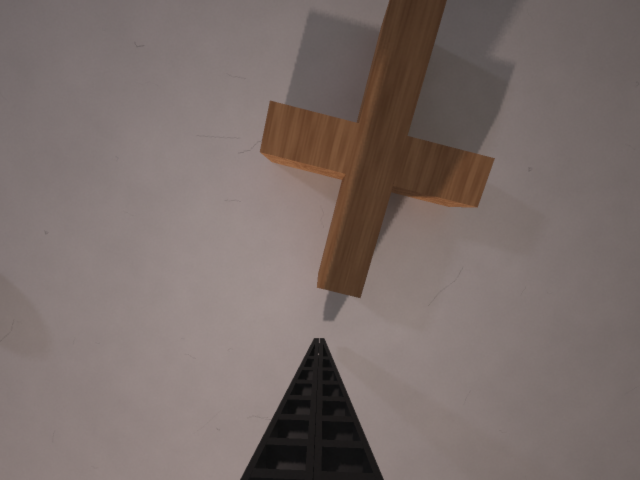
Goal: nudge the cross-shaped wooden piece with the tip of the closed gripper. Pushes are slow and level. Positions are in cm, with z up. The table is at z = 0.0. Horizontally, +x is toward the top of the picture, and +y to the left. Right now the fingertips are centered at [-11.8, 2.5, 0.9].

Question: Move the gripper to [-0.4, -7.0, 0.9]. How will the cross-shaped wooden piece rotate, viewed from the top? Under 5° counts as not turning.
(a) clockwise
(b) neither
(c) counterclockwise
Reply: c

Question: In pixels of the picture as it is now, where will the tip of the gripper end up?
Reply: [497, 150]

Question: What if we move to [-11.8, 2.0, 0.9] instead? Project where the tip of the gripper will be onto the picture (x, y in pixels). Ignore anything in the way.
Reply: [327, 344]

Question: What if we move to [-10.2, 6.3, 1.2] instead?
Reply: [256, 323]

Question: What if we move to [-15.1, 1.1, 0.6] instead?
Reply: [340, 389]
